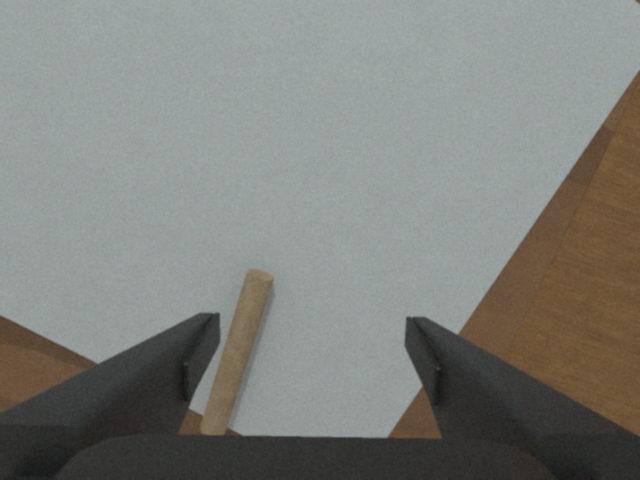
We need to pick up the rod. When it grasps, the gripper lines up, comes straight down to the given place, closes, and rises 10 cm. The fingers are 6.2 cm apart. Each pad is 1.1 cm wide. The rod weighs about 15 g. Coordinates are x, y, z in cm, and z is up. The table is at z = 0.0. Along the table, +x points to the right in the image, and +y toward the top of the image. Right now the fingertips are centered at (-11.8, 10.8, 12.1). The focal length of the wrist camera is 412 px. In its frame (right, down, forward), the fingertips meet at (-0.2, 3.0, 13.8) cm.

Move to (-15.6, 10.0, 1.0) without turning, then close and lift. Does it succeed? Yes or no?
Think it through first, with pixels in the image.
Open fingertips: (199, 265) and (302, 267)
Their height above the table: 1.0 cm
Way in: clear.
The fingers overlap it by 0.7 cm from their tips.
They only catch its edge, so the first finger pushes it aside.
Answer: No

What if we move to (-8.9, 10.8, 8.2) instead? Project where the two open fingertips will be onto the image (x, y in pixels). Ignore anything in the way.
(310, 289) and (454, 292)

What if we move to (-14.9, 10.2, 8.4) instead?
(168, 306) and (313, 309)

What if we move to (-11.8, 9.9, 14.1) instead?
(206, 384) and (417, 387)

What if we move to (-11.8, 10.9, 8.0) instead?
(242, 287) and (385, 290)

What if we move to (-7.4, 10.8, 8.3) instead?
(345, 290) and (490, 293)

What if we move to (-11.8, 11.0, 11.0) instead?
(227, 308) and (398, 311)

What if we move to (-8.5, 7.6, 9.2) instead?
(318, 369) and (465, 372)

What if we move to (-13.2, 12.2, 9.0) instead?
(201, 262) and (355, 265)
